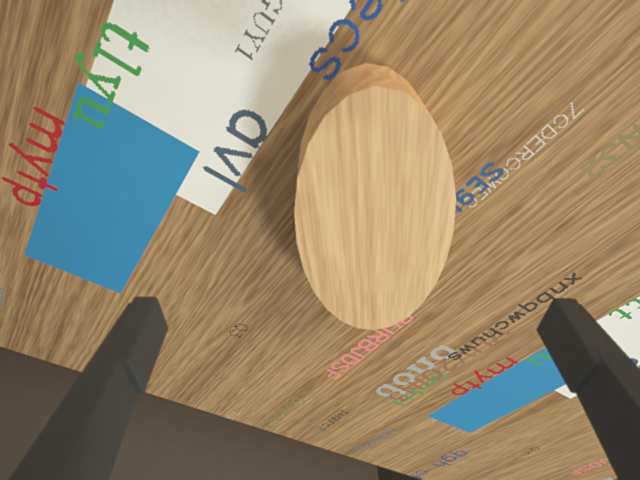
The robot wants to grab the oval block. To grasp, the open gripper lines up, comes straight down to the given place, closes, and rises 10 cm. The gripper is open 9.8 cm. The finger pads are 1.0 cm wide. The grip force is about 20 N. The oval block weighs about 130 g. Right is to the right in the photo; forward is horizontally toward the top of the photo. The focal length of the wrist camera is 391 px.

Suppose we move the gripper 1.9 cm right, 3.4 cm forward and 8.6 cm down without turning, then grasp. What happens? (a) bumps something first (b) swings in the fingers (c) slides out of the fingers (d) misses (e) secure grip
c
